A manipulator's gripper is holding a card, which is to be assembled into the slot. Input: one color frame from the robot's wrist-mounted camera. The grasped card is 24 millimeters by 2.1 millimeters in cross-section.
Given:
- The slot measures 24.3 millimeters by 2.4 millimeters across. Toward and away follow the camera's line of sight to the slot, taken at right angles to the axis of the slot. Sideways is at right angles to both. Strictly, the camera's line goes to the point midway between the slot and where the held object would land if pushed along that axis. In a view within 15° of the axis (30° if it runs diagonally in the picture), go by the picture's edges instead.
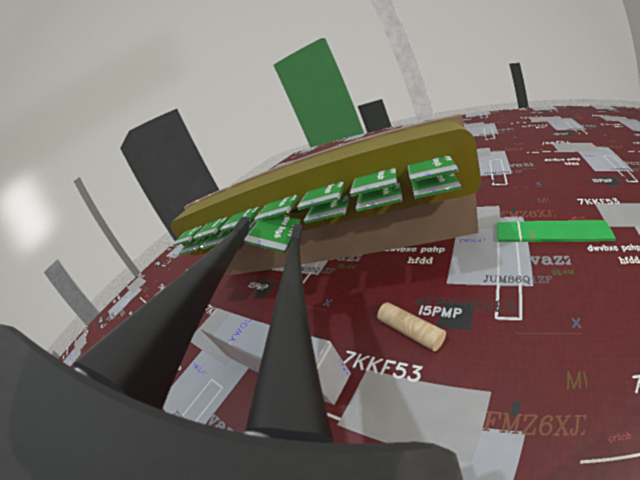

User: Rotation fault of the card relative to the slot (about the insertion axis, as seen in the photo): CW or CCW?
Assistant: CW
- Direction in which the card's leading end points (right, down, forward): [0.21, -0.56, 0.80]
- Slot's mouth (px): (288, 212)
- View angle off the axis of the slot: 37 degrees
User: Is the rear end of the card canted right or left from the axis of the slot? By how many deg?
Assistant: 1 degree right
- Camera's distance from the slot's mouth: 17.2 cm
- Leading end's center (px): (282, 217)
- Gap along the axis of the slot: 6.7 mm
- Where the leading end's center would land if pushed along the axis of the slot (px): (286, 211)
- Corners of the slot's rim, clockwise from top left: (272, 215), (303, 207), (304, 210), (273, 218)
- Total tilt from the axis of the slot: 2 degrees
